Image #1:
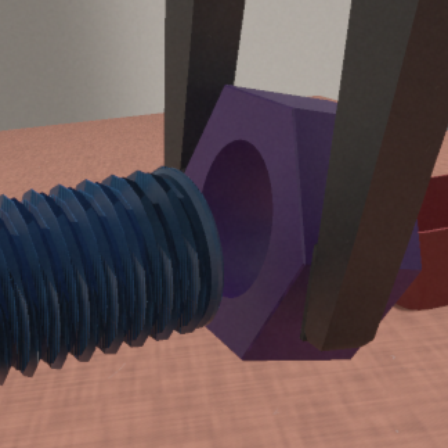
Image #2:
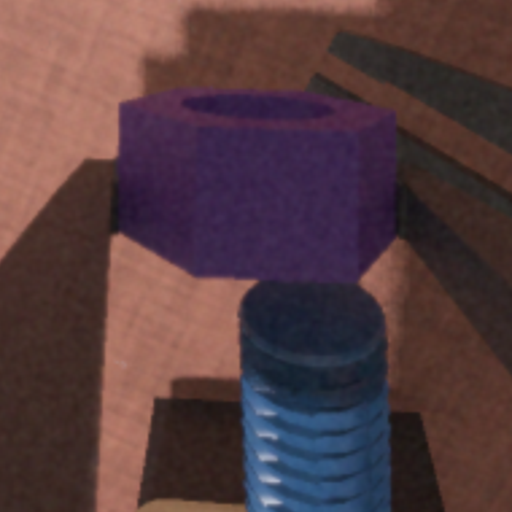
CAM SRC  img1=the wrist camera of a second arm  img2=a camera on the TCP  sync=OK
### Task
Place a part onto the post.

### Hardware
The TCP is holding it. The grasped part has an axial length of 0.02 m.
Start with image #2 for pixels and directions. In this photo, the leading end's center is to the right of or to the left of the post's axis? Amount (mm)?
8.3 mm left
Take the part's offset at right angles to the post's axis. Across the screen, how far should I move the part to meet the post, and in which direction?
8.3 mm to the right
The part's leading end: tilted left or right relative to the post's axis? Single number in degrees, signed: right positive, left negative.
-3
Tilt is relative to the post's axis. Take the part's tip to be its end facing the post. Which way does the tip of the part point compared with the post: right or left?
Left
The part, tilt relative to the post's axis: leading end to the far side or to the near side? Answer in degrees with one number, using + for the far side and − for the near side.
-14
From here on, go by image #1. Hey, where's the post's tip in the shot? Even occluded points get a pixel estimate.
(185, 247)
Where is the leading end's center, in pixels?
(232, 219)
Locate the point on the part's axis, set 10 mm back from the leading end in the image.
(286, 223)
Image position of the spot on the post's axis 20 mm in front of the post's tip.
(301, 221)
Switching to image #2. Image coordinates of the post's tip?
(310, 309)
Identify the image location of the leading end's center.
(255, 236)
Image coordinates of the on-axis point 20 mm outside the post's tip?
(307, 192)
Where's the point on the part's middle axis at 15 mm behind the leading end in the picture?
(256, 140)
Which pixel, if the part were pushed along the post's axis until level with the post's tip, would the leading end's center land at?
(258, 309)
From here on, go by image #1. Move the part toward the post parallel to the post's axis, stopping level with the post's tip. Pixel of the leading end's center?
(159, 235)
